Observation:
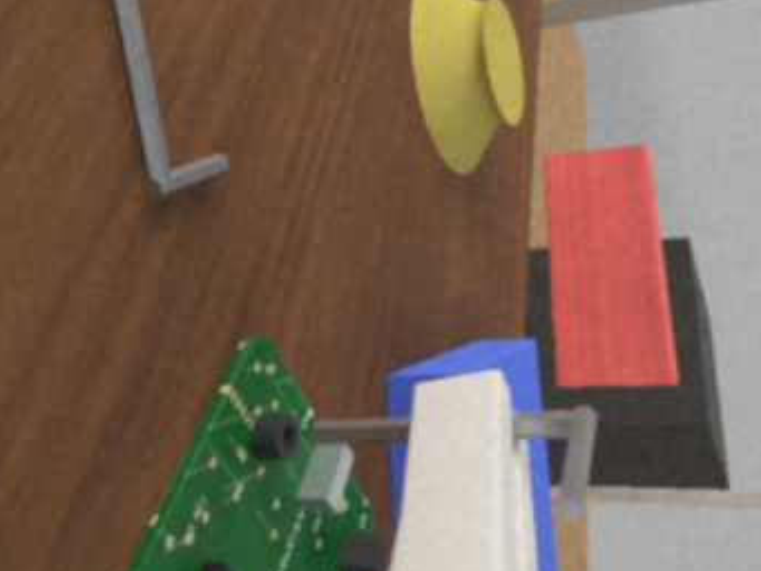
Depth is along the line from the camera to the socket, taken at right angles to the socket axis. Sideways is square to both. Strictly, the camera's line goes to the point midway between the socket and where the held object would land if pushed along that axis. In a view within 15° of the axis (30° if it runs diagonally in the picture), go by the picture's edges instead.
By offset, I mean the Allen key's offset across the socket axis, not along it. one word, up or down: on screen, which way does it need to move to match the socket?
down
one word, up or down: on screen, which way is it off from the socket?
up
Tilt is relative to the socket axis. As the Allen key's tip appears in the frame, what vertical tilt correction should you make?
Tip tilted up
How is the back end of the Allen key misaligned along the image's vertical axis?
Tilted up
